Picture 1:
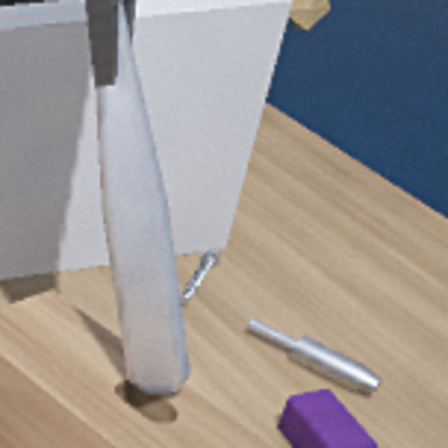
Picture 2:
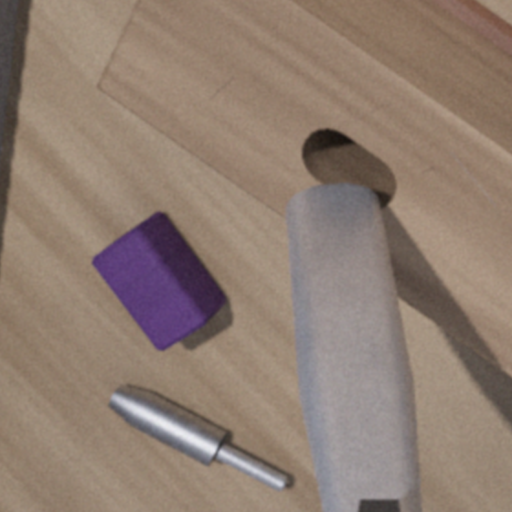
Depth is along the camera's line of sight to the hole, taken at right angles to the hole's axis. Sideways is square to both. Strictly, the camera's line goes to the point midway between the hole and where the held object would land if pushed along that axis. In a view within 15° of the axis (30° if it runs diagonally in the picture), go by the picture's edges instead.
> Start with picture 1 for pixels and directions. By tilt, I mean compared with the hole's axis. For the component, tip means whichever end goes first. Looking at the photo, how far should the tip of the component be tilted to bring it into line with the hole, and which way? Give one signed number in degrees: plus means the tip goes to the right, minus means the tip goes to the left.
-24.5°
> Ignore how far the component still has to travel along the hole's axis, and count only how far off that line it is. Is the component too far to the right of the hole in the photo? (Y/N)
Y
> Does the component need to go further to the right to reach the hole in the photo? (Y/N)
N
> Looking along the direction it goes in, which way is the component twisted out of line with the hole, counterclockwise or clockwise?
It's twisted 31.1° counterclockwise out of line.
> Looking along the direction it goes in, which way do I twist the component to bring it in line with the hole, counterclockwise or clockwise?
Twist it 31.1° clockwise.
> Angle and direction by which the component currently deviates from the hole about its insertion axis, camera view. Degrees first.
31.1° counterclockwise
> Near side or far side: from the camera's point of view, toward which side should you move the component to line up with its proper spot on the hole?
Near side
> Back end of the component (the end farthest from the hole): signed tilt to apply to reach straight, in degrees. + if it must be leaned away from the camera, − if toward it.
-7.3°
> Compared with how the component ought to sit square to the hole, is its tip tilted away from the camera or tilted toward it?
Toward it
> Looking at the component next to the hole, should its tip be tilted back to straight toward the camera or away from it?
Its tip should be tilted back away from the camera.
